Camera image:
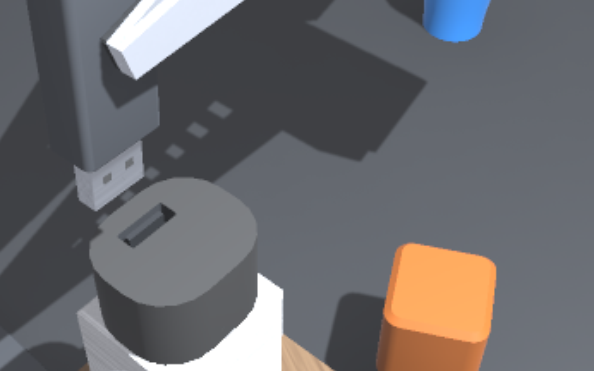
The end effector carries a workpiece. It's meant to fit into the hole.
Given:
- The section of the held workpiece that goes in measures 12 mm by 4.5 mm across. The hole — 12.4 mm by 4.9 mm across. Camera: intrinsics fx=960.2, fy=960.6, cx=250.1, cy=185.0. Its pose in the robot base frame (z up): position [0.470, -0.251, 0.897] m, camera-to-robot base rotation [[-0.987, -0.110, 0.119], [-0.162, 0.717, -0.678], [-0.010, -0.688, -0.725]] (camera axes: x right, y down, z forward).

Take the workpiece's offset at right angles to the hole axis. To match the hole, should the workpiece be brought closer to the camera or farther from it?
Farther

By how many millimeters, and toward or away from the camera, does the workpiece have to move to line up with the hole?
10.6 mm away from the camera.

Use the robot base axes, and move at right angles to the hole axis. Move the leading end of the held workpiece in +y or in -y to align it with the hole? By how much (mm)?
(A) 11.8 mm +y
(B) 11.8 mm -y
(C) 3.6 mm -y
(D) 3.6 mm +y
B

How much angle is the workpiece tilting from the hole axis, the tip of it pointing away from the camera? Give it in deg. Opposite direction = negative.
-2

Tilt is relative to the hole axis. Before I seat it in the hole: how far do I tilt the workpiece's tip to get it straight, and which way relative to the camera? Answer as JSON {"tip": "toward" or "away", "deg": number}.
{"tip": "away", "deg": 2}

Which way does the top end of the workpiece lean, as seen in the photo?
Right

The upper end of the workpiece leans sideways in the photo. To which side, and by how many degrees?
Right, 2°

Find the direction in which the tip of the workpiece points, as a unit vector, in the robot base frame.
[0.02, 0.05, -1.00]

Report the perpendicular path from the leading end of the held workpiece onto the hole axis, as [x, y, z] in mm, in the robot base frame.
[-1.5, -11.8, 0.0]

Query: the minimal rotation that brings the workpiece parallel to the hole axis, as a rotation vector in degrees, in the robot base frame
[-3, 1, 0]
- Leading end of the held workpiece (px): (111, 188)
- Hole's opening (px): (147, 225)
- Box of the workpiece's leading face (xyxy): [78, 165, 144, 212]
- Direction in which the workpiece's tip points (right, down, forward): [-0.02, 0.72, 0.69]
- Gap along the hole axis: 23.0 mm
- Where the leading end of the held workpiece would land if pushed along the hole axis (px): (125, 269)
